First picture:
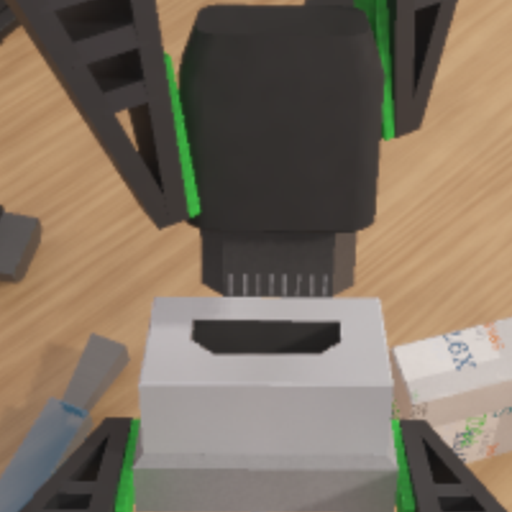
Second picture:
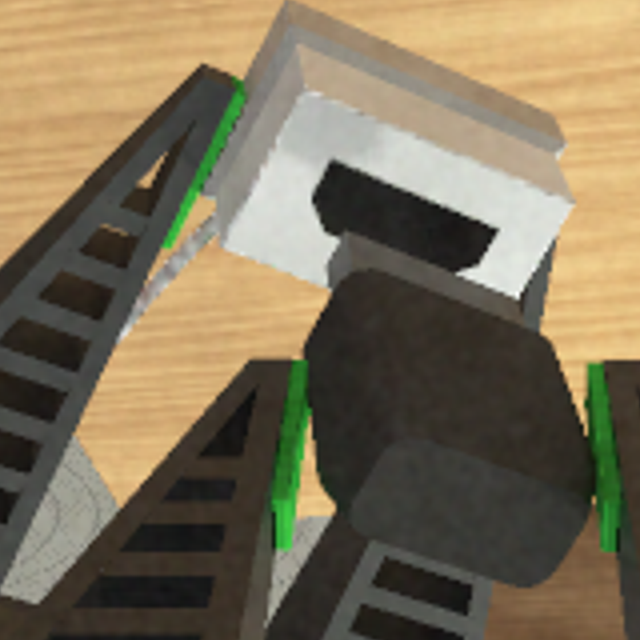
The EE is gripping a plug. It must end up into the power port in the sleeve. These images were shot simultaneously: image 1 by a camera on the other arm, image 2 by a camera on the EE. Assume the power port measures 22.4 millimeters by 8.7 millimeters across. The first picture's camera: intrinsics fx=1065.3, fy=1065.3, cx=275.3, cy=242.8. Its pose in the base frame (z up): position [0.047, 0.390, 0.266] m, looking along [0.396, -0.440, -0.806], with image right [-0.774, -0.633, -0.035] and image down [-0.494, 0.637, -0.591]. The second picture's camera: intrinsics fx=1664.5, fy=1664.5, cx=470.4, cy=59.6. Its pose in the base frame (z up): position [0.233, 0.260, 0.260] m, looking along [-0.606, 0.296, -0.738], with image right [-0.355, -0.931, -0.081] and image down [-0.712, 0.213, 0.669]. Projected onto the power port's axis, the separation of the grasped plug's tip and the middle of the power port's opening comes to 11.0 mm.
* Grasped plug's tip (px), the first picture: [277, 283]
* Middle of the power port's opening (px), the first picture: [266, 337]
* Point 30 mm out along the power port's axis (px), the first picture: [268, 156]
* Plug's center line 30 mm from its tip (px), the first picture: [281, 86]
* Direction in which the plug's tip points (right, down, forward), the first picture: [-0.01, 0.86, 0.51]
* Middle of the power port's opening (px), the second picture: [399, 225]
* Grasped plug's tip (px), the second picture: [415, 292]
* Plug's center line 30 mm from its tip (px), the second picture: [455, 455]
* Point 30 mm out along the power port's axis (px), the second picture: [435, 368]
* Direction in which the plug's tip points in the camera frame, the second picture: [-0.16, -0.39, 0.91]
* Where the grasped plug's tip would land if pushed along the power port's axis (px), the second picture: [403, 244]
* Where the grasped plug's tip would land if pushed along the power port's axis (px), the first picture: [276, 345]
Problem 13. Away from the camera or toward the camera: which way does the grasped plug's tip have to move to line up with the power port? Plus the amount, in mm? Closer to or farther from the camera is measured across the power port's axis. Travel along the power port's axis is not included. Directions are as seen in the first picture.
Away, 2 mm
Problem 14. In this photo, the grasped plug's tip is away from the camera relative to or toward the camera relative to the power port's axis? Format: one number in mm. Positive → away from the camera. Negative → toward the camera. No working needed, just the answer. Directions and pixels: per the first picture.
-2
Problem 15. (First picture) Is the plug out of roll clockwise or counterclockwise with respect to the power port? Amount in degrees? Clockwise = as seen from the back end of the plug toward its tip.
0°
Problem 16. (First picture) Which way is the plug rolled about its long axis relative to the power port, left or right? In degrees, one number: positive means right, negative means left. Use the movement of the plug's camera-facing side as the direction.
0
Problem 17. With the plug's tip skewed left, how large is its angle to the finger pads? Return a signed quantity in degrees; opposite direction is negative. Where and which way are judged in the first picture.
+9
